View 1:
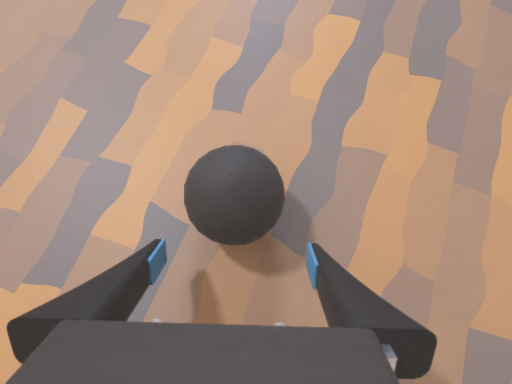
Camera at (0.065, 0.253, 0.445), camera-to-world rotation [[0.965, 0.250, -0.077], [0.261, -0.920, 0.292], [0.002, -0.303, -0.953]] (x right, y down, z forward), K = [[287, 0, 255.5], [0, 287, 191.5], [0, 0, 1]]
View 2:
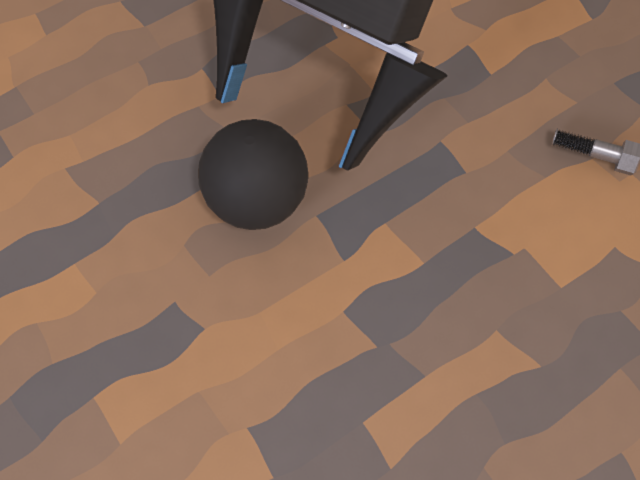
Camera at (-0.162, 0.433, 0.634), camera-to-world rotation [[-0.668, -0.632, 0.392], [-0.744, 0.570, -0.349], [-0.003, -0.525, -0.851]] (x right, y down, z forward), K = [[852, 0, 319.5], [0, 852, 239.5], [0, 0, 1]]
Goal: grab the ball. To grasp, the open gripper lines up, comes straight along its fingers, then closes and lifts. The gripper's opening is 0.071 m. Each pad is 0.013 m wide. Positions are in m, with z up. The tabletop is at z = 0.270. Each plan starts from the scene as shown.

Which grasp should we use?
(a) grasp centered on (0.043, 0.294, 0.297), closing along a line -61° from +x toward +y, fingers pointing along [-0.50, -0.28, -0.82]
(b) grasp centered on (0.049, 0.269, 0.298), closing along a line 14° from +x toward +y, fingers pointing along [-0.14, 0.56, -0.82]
(a)

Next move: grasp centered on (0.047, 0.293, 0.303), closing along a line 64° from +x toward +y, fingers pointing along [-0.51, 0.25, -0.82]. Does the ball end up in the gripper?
Yes

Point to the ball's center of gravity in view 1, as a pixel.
(234, 195)

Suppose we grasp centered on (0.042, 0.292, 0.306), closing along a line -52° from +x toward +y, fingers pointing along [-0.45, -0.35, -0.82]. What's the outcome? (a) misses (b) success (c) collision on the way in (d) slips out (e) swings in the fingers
b

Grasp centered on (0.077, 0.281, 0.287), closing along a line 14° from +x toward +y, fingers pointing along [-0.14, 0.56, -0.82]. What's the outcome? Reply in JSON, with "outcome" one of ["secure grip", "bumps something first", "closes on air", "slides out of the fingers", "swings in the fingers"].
{"outcome": "bumps something first"}

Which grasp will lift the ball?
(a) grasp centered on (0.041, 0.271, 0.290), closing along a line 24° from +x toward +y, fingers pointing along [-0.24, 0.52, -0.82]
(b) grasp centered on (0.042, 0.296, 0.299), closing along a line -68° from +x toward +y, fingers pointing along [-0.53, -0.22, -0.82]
(b)
